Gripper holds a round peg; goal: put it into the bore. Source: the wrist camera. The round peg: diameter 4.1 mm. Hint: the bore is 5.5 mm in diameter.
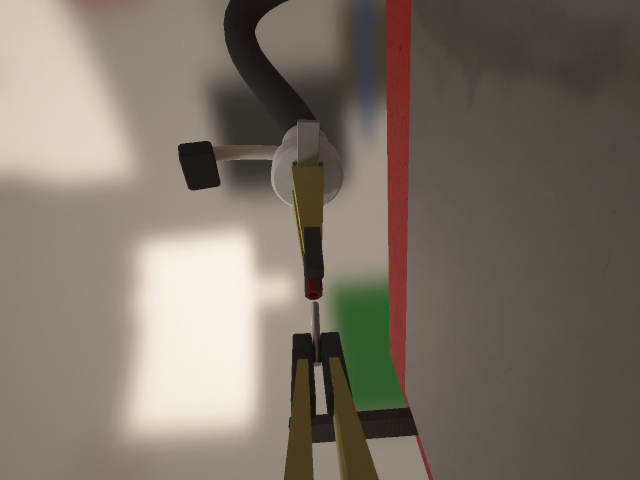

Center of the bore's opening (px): [313, 295]
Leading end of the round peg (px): [314, 302]
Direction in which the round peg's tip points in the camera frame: [-0.04, -0.66, 0.75]
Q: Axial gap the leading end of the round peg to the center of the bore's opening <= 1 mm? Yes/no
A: No
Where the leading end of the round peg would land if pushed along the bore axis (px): [314, 293]
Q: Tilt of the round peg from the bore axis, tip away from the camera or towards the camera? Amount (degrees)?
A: 0°
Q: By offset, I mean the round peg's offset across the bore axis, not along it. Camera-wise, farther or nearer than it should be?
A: Nearer
